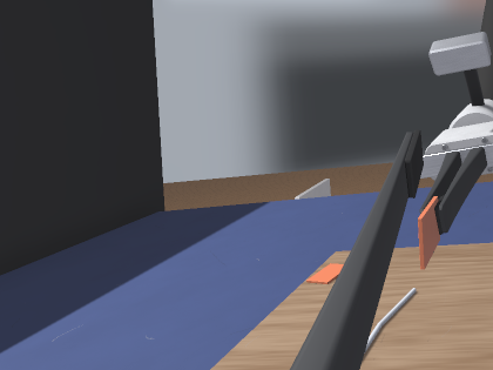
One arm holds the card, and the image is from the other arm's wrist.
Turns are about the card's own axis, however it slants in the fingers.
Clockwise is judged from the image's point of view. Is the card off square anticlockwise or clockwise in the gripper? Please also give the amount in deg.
clockwise, 7 deg
